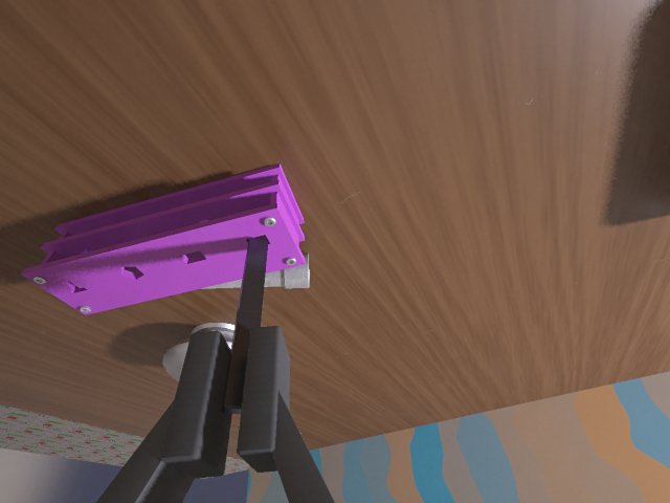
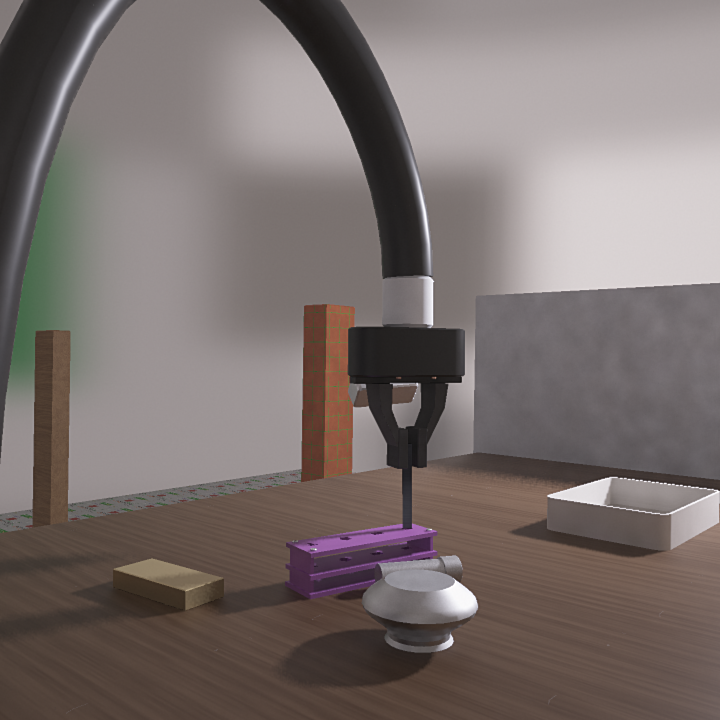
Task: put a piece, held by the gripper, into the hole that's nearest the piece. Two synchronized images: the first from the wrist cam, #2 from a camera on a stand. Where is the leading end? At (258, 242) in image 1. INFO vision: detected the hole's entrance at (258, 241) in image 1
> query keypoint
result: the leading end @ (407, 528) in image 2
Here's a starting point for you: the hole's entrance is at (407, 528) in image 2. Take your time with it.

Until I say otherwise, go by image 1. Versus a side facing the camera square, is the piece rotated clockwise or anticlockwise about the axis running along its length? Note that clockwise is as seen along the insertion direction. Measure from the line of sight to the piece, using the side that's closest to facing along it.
Clockwise
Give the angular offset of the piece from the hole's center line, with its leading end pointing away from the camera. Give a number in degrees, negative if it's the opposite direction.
2
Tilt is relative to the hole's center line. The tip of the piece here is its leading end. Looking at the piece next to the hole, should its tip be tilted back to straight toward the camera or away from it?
Its tip should be tilted back toward the camera.
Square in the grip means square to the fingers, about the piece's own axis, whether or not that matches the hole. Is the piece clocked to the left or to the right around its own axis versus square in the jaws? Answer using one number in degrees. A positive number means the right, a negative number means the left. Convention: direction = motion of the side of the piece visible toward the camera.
25
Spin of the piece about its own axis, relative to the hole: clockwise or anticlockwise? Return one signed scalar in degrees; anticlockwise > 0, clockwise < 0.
-38
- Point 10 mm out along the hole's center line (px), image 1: (256, 257)
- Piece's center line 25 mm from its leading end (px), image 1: (252, 283)
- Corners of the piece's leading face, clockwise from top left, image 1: (251, 237), (267, 241), (264, 246), (249, 243)
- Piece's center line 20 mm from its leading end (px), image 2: (407, 505)
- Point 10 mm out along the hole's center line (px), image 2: (407, 517)
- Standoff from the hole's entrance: 0.3 mm
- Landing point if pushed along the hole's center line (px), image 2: (407, 528)
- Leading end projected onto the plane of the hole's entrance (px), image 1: (258, 241)
